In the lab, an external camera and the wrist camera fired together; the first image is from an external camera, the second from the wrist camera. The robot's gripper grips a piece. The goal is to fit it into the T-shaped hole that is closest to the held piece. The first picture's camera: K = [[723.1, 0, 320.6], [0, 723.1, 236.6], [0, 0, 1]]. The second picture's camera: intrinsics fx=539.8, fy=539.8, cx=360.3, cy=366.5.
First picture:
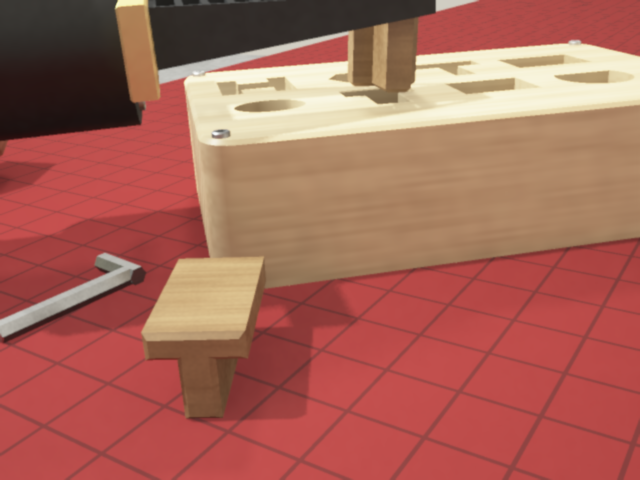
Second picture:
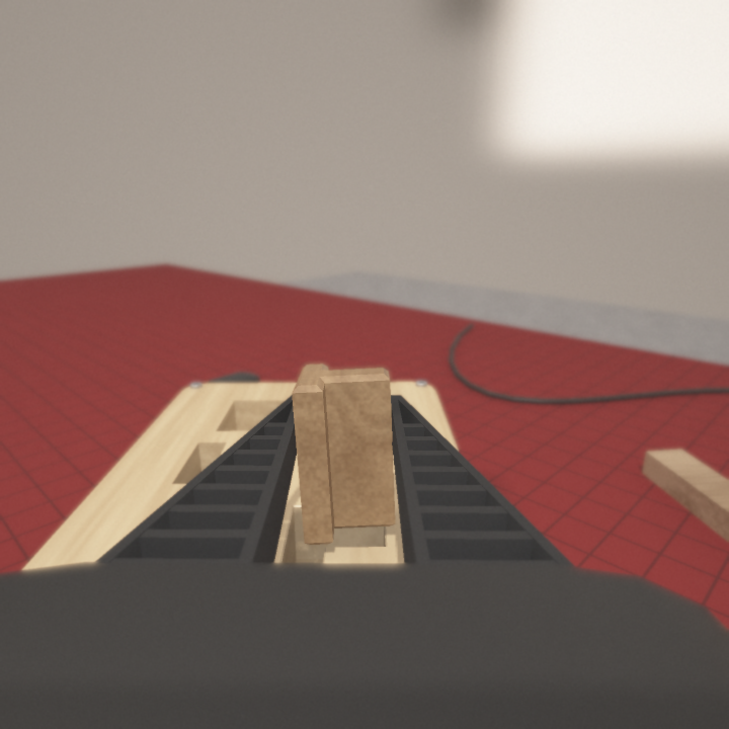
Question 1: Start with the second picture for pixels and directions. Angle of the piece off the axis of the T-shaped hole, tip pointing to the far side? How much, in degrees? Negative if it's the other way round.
-4
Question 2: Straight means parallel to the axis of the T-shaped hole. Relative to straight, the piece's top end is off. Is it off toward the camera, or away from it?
away
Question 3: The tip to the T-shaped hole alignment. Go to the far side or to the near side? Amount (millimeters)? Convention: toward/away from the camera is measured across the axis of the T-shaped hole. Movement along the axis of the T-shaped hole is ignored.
0 mm
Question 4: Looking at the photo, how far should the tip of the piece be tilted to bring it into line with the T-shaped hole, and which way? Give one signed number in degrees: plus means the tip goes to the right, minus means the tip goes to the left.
-2°
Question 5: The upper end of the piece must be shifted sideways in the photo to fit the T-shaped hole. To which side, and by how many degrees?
Right, 2°
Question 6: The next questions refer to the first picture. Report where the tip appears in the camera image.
(387, 88)
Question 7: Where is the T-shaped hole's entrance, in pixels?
(384, 95)
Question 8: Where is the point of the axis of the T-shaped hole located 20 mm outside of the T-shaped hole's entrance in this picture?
(383, 25)
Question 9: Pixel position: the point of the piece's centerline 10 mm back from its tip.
(389, 53)
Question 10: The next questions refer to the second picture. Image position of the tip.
(351, 521)
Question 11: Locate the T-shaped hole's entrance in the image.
(336, 532)
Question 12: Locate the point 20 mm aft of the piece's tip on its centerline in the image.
(347, 439)
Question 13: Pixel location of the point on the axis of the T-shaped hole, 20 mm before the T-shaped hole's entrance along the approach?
(334, 453)
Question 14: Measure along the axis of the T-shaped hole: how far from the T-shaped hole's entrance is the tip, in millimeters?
3 mm
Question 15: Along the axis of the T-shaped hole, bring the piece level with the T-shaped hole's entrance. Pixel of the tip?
(351, 532)
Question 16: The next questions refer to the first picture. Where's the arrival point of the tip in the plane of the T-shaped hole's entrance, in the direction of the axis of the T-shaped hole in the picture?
(387, 97)
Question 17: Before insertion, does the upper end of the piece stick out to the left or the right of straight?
right
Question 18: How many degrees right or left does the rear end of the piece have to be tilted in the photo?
3° left.
